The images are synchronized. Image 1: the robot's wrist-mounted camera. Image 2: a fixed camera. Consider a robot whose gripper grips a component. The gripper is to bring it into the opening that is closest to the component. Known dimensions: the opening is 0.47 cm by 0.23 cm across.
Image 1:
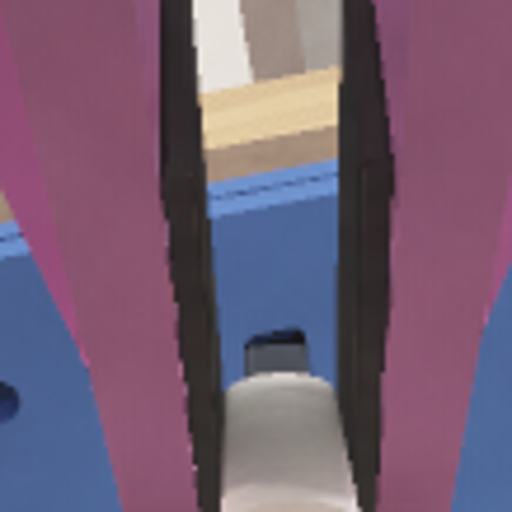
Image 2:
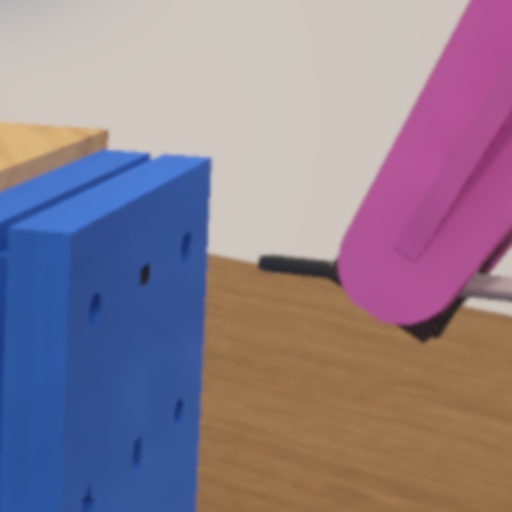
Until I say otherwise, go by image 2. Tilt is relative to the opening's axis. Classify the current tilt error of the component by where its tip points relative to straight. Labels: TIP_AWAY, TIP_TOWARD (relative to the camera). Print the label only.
TIP_AWAY

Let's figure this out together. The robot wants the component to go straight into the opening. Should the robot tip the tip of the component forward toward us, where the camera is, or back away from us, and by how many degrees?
Forward toward us, 4 degrees.

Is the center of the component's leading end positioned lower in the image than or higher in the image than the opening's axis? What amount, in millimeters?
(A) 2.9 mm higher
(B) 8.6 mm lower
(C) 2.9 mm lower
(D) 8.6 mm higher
A

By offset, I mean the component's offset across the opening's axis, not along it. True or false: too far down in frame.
False

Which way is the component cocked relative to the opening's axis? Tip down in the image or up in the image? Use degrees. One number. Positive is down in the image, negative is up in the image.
-1

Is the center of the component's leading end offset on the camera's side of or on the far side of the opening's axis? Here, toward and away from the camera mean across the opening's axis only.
camera's side

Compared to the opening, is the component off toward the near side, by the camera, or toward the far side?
Toward the near side, 1.3 mm.
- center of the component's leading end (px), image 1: [276, 357]
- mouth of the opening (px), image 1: [276, 347]
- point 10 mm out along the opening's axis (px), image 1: [289, 381]
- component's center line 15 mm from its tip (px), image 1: [282, 425]
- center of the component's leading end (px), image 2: [261, 262]
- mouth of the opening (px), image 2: [144, 275]
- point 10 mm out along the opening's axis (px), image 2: [224, 282]
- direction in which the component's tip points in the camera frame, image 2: [-0.91, -0.08, 0.40]
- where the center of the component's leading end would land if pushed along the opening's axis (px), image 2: [144, 251]
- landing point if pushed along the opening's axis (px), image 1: [259, 309]
